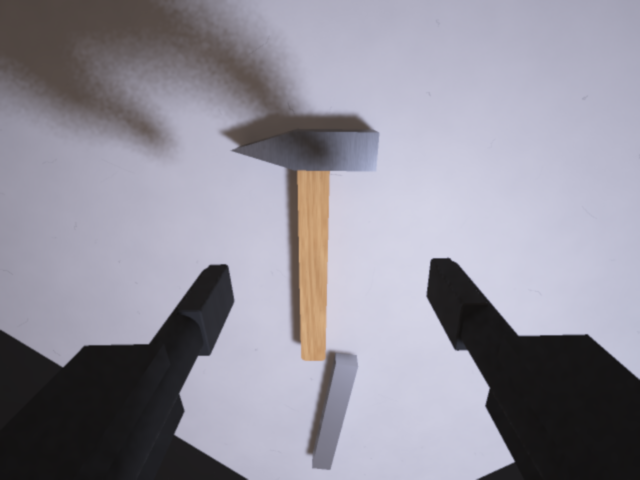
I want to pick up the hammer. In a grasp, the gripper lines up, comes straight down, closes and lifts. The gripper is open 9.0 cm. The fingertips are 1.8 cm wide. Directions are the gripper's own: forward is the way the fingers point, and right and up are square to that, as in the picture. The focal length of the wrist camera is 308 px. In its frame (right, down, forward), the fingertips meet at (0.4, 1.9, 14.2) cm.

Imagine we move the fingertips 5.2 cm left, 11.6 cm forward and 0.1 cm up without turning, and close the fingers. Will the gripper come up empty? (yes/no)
yes

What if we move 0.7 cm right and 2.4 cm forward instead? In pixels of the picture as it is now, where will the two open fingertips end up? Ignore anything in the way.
(257, 258) and (427, 253)

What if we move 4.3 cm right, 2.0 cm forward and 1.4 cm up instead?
(324, 236) and (507, 231)
